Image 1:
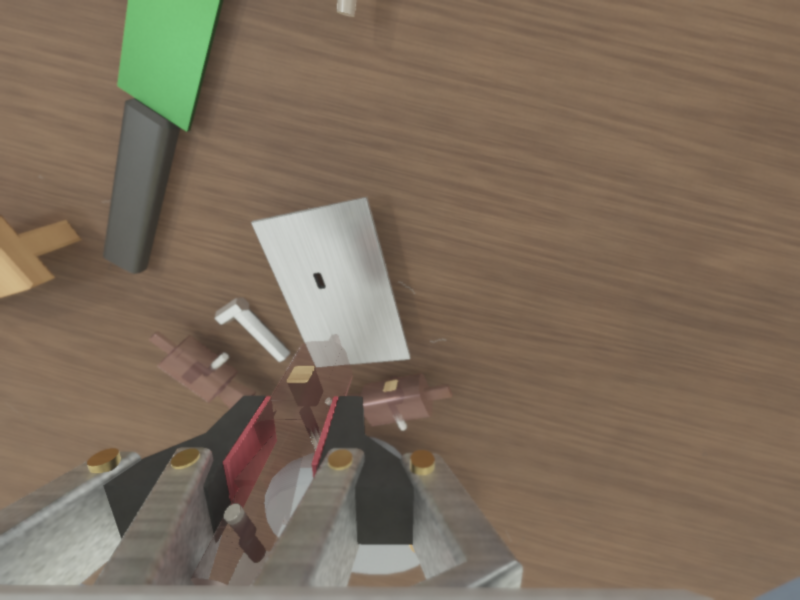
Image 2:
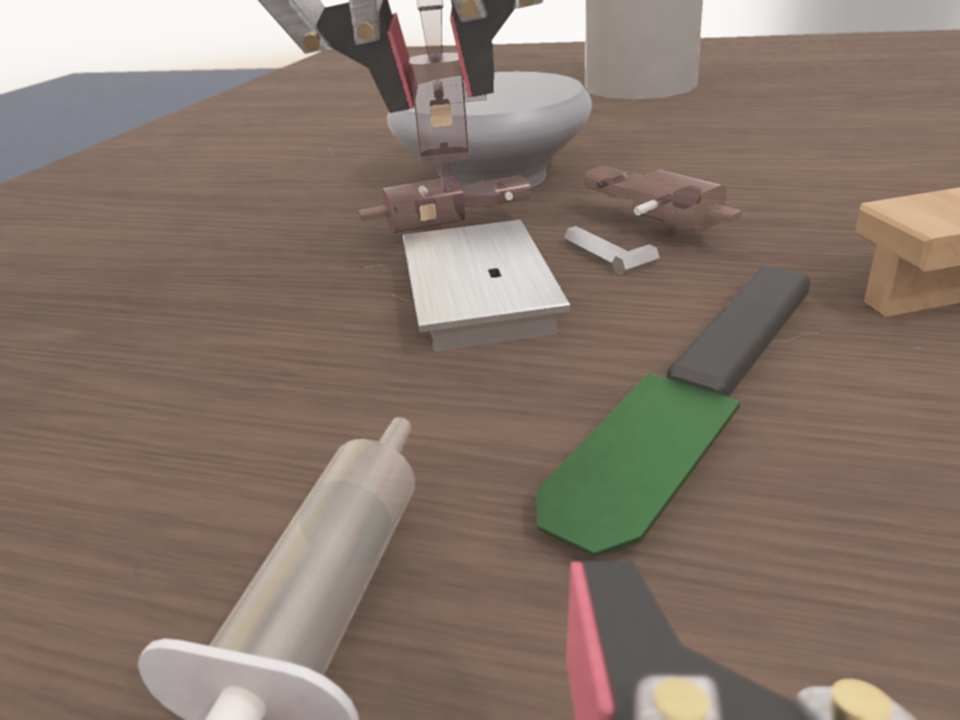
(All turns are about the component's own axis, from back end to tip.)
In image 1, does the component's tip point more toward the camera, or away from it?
away
